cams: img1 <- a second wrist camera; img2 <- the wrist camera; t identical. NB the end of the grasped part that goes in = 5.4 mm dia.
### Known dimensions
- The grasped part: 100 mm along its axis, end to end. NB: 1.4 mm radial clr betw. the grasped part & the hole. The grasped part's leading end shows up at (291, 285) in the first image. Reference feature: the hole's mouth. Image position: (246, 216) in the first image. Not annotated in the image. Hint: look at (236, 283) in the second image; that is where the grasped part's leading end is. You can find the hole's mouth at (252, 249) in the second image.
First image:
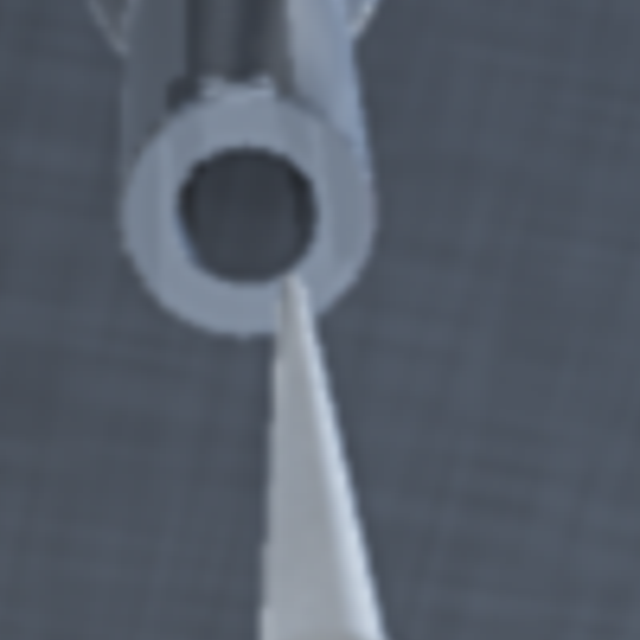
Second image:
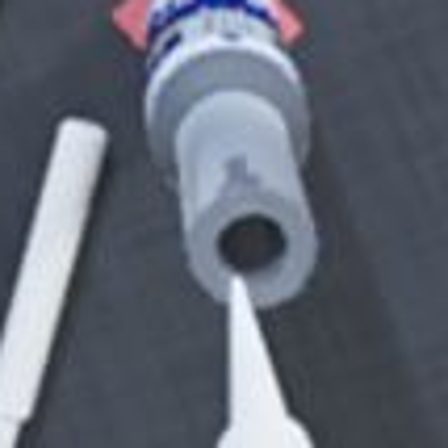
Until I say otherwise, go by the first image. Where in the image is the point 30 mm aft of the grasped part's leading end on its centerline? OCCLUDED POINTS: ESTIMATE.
(311, 527)

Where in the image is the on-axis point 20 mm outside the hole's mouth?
(253, 349)

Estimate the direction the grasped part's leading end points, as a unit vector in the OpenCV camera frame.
[-0.01, -0.50, 0.87]

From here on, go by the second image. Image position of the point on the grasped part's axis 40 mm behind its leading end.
(259, 423)

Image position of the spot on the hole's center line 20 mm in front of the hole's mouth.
(263, 305)

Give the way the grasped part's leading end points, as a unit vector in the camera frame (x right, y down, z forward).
[0.00, -0.27, 0.96]

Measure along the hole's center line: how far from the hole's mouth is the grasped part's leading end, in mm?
15.1 mm

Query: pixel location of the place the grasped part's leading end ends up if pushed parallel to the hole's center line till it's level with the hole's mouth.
(229, 242)

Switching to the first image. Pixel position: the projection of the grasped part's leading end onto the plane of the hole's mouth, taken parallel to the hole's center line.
(283, 189)

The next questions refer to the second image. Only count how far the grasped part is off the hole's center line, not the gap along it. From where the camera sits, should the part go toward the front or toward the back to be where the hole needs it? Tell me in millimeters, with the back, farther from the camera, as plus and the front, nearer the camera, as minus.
+1.2 mm

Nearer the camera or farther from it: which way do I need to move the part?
Farther from it.

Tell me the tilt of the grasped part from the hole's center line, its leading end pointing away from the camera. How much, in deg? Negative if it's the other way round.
0

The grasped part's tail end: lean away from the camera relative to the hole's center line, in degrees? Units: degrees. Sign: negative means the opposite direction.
0
